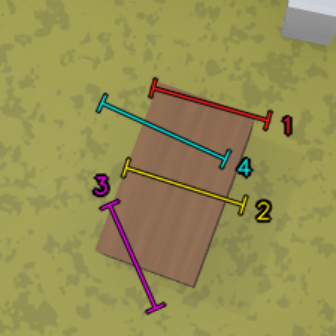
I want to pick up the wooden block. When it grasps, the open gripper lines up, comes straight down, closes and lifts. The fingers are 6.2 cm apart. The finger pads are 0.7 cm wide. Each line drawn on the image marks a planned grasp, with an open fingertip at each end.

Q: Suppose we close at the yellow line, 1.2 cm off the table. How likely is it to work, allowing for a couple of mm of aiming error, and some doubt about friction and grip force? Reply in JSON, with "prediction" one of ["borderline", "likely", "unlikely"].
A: {"prediction": "likely"}
